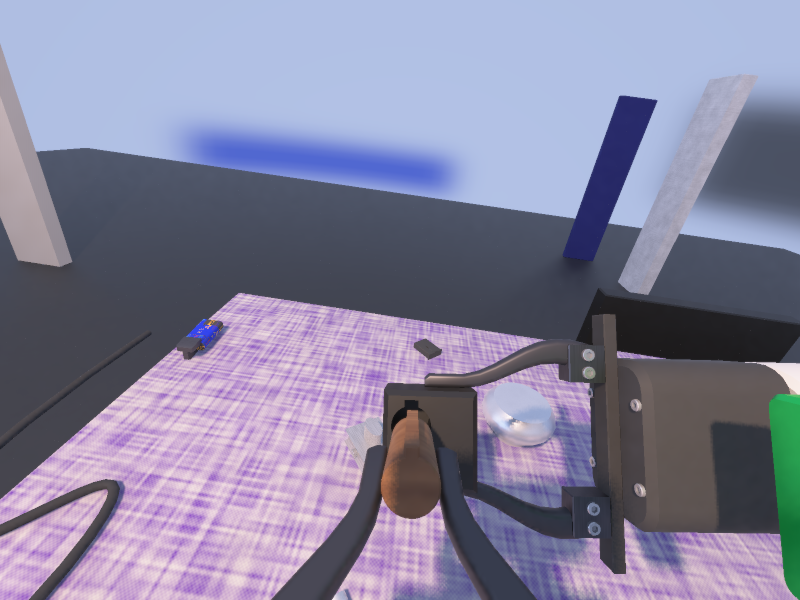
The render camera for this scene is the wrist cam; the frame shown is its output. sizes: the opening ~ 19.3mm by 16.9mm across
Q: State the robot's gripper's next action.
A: It's lined up and straight, so guide it straight in.
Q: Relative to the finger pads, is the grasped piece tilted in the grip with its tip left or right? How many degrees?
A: 0.0 degrees
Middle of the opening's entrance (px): (411, 426)
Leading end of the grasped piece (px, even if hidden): (411, 437)
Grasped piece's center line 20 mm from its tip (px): (411, 455)
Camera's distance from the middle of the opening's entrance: 15.6 cm
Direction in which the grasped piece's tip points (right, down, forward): [0.04, 0.11, 0.99]
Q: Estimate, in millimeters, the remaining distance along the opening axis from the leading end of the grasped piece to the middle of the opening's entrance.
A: Unclear from nearly end-on: roughly 8 to 25 mm. A look from the side would settle it.
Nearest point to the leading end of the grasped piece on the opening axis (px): (410, 438)
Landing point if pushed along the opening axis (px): (412, 425)
